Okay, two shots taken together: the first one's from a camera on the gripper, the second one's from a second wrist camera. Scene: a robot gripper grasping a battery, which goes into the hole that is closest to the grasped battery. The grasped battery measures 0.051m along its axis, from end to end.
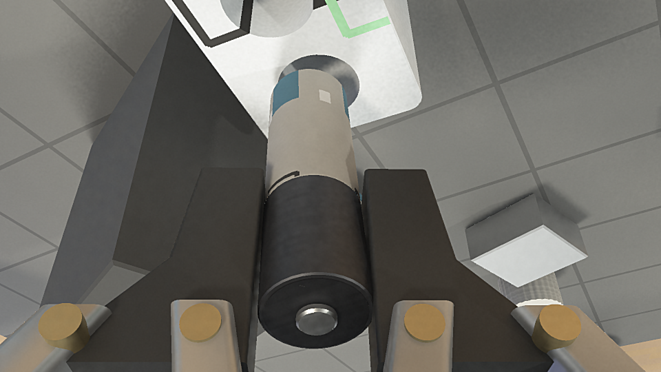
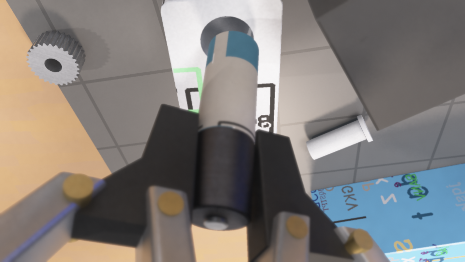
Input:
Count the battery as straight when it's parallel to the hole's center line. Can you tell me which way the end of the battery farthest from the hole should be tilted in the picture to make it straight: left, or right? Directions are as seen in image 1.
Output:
Left

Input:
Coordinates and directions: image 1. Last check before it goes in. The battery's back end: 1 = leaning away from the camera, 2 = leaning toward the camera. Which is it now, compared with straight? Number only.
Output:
2

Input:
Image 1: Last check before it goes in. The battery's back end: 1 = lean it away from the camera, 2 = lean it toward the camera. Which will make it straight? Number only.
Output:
1

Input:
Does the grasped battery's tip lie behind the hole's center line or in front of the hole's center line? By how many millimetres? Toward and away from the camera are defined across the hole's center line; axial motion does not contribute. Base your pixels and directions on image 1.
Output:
0 mm
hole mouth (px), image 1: [318, 87]
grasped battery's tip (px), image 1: [308, 102]
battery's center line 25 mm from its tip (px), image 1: [311, 186]
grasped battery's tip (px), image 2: [233, 49]
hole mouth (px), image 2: [227, 41]
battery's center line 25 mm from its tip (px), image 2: [226, 121]
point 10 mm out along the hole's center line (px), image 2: [228, 60]
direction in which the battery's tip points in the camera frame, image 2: [0.07, -0.83, 0.56]
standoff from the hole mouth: 4 mm
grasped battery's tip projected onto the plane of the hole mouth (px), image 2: [233, 42]
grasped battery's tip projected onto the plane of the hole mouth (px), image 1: [309, 88]
